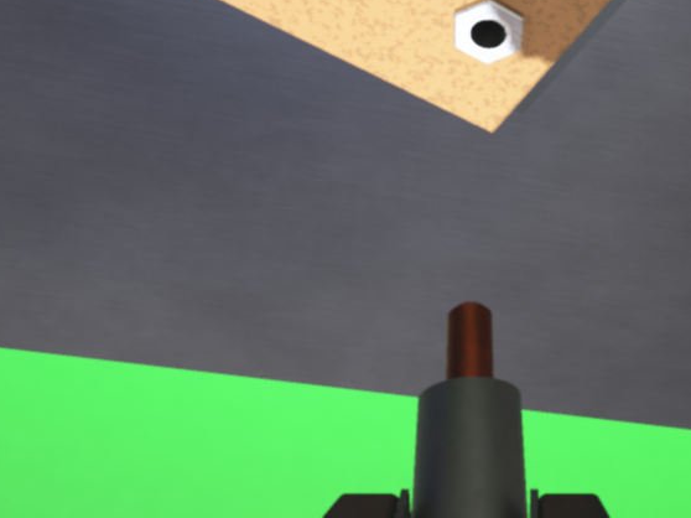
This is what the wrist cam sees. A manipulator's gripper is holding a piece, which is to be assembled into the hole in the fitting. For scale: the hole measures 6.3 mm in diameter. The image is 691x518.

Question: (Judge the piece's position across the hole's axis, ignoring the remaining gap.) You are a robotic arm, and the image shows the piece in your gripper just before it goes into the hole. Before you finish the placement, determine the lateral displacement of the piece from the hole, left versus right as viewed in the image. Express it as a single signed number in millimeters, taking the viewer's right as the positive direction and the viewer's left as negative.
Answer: +1 mm
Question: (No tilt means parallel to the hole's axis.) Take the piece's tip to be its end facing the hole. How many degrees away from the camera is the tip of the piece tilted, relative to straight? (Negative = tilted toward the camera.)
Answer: -3°
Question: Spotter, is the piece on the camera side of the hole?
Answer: No
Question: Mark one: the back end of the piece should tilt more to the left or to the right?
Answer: left
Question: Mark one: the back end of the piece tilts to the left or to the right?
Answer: right
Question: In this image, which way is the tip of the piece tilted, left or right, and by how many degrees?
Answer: Left, 5 degrees
